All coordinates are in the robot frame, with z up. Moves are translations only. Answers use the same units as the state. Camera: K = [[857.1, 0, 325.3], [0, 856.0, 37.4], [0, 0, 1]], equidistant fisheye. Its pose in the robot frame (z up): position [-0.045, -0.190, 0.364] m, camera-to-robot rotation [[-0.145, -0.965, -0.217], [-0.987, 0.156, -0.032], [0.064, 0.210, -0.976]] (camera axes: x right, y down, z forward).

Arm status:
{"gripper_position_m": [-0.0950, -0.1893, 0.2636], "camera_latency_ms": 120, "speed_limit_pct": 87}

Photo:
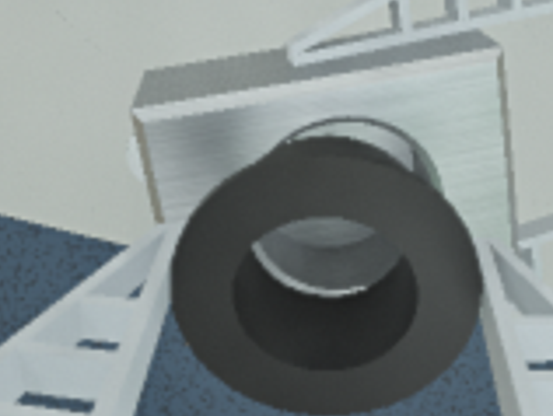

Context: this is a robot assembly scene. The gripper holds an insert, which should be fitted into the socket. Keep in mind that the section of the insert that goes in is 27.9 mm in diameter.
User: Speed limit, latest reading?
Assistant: 87%

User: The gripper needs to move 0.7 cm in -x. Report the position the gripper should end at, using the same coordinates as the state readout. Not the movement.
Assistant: [-0.1020, -0.1893, 0.2636]

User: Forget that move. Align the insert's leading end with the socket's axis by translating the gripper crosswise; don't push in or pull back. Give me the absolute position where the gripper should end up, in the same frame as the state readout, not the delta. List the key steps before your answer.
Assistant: Now at [-0.0950, -0.1893, 0.2636]
Move by [-0.0045, -0.0036, -0.0002]
x: -0.0950 - 0.0045 = -0.0995
y: -0.1893 - 0.0036 = -0.1929
z: 0.2636 - 0.0002 = 0.2634
=> [-0.0995, -0.1929, 0.2634]
